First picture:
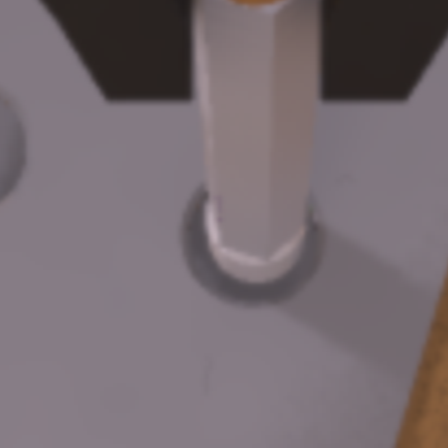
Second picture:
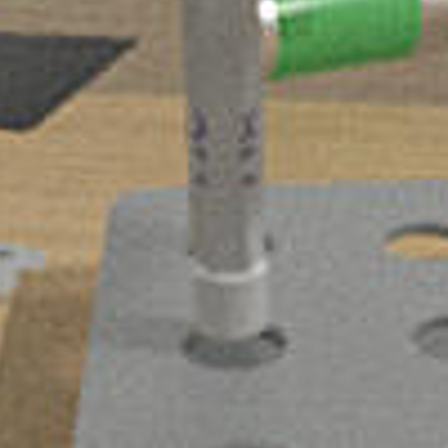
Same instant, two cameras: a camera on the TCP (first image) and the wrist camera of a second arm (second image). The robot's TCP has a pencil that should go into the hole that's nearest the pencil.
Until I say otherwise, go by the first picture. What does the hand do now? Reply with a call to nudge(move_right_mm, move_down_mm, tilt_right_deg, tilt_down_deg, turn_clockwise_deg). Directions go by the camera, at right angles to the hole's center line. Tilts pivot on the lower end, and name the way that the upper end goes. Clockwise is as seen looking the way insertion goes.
nudge(-0.3, -0.5, 0, 0, 0)
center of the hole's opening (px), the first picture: (253, 235)
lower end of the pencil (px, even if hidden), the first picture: (256, 236)
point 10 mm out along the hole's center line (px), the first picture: (253, 212)
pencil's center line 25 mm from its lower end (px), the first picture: (256, 175)
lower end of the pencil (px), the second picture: (230, 328)
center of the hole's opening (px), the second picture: (233, 342)
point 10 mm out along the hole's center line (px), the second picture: (232, 275)
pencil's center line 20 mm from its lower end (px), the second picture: (226, 190)
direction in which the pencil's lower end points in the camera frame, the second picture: [0.02, 0.89, 0.45]
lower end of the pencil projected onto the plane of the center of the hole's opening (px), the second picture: (230, 341)
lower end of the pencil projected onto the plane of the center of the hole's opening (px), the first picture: (256, 240)
